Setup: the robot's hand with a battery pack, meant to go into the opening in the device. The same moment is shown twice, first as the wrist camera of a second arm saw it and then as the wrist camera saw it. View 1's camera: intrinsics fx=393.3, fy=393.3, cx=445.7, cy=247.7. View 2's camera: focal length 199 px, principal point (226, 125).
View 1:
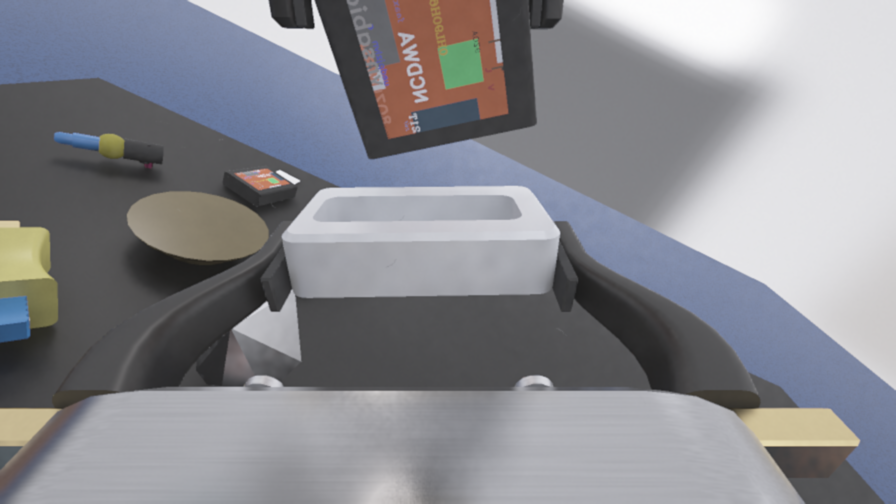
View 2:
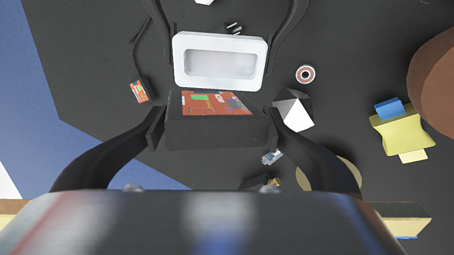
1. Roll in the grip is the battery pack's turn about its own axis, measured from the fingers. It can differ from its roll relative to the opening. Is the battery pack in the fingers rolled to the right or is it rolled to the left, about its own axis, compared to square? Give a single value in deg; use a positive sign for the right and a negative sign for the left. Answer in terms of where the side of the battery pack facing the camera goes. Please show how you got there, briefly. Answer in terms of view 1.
Across its leading end, its midline runs from (370, 150) to (533, 116)
Square in the fingers, that would run from (370, 152) to (531, 115)
So it's rolled about 4° to the left
Answer: -4
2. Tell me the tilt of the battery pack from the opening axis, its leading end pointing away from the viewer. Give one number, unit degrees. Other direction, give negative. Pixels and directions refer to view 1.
9
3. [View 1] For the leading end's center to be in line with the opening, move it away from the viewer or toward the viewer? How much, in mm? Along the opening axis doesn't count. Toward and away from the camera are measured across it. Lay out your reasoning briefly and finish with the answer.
View 1: leading end at (450, 134), opening at (418, 207)
View 2: leading end at (206, 100), opening at (220, 65)
Let g be the gap along the axis, d the offset away from view 1's camera, and s the offset to the right in view 1
s ≈ 9.0 mm
In view 1 it looks 21.1 mm out along the axis: 0.94 g + 0.35 d - 0.02 s = 21.1
In view 2 it looks 24.7 mm out along the axis: 0.28 g + 0.96 d + 0.04 s = 24.7
Solving: g = 14.8 mm, d = 21.0 mm
Answer: Toward, 21.0 mm
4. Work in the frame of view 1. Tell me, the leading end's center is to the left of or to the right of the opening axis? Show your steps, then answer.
Leading end at (450, 134), opening at (418, 207)
Gap along the axis ≈ 14.9 mm
Pushed straight in, it lands at (450, 183)
Its miss has a component of 31.3 px to the right
Scale that way ≈ 3.49 px/mm
Offset = 31.3 / 3.49 = 9.0 mm
Answer: Right
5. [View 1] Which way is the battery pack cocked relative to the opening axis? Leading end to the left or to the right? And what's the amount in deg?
Right, 12°
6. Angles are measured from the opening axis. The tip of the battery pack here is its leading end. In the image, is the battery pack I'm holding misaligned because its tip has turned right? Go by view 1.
Yes
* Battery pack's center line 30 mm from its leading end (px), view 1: (426, 19)
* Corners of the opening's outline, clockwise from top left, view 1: (327, 196), (511, 194), (525, 219), (308, 222)
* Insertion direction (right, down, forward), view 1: [0.00, 0.90, 0.44]
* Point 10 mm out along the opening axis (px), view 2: (220, 69)
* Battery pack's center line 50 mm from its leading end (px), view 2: (218, 130)
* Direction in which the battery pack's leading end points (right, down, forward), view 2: [-0.21, -0.40, 0.89]
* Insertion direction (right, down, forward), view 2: [0.00, -0.54, 0.84]
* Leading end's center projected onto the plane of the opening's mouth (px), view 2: (207, 91)
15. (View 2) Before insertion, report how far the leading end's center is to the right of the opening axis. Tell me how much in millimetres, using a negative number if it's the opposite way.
-6.4
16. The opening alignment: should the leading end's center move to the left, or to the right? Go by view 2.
Right
